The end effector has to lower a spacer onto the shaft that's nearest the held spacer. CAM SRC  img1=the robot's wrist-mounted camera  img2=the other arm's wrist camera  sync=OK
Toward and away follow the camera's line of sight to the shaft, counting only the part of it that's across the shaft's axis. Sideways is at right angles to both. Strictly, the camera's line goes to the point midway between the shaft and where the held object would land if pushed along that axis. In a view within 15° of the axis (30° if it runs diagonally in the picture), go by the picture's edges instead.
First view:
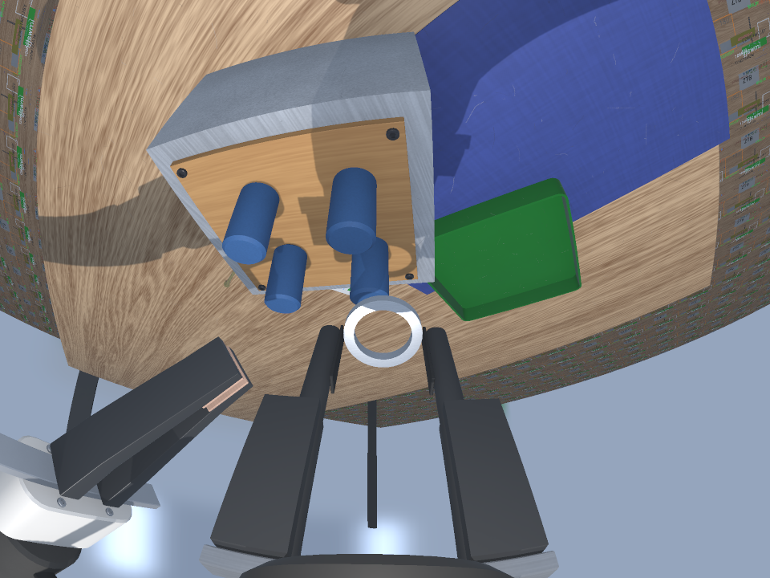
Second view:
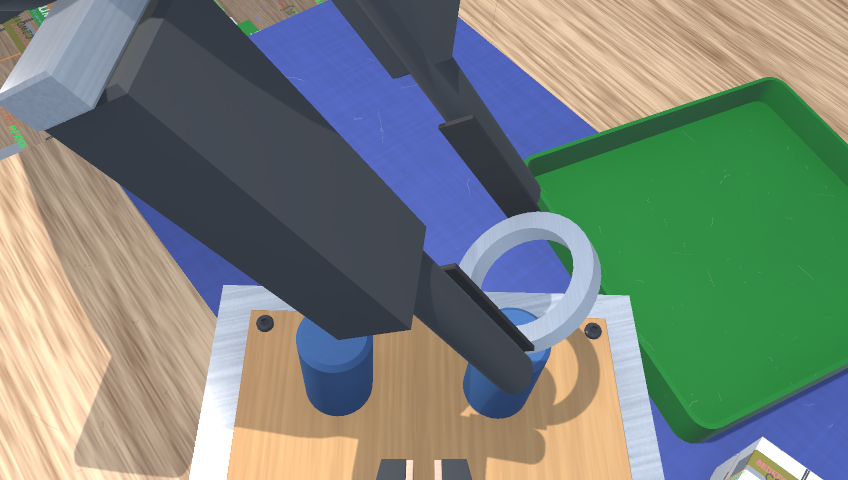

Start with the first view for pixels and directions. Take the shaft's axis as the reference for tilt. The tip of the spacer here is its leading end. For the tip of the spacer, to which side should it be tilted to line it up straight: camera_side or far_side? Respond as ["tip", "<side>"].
["tip", "camera_side"]
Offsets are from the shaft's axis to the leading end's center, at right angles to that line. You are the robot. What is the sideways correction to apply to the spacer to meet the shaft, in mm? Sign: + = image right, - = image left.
-7.3 mm
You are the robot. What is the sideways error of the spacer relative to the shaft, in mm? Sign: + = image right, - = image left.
+7.3 mm
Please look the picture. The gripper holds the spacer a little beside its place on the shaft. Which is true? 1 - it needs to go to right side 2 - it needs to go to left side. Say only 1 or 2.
2
